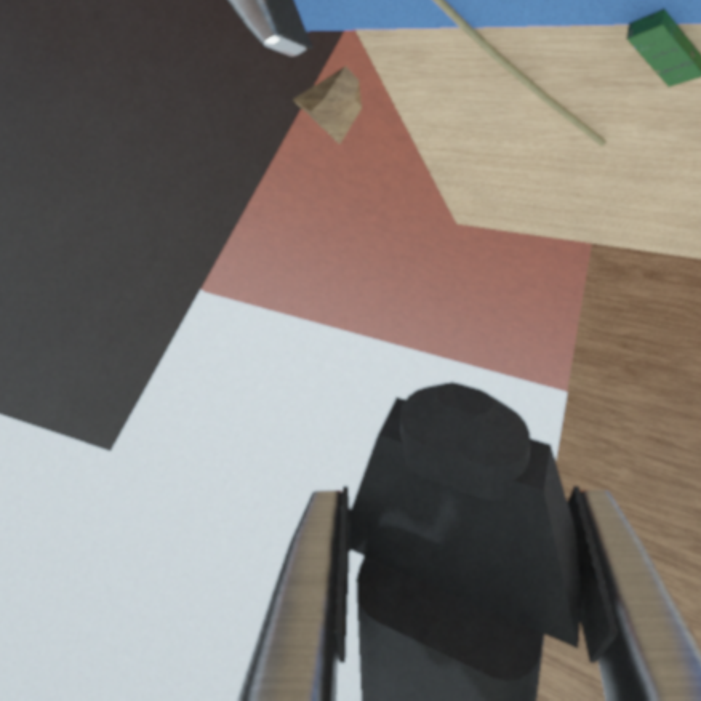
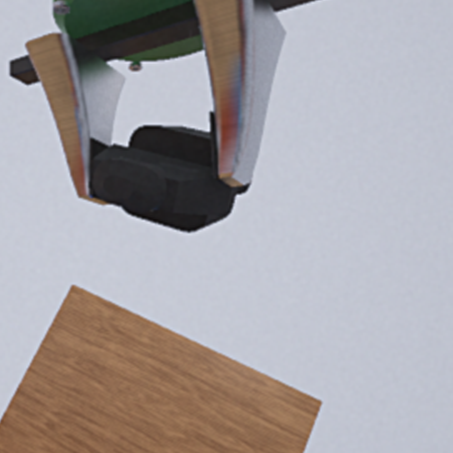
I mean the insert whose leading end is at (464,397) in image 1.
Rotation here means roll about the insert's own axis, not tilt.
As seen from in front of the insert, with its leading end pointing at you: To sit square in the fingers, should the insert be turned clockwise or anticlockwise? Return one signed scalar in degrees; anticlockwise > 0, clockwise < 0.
22.9
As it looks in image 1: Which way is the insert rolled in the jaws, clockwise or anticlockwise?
Clockwise
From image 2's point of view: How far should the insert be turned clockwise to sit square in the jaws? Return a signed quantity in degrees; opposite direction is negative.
-22.9
